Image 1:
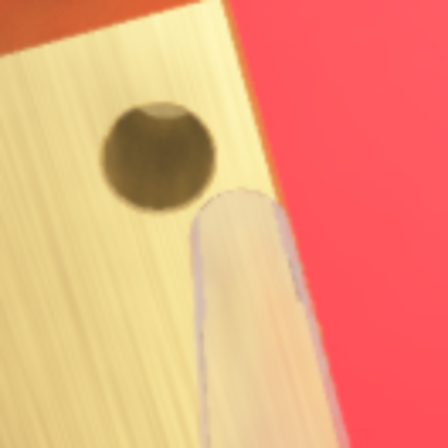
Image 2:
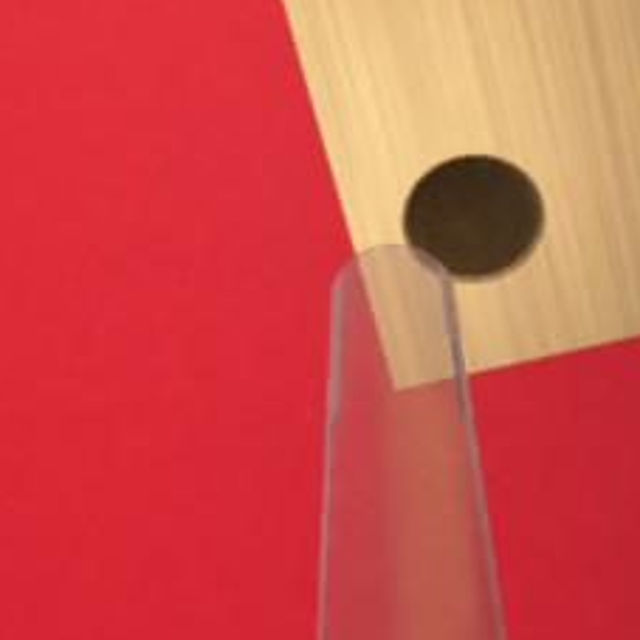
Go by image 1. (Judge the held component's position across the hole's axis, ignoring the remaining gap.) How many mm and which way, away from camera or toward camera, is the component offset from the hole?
1.9 mm away from the camera.
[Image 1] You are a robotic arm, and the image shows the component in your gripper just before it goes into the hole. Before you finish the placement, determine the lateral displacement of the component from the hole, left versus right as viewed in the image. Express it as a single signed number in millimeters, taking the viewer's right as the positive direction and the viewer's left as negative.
+9.4 mm
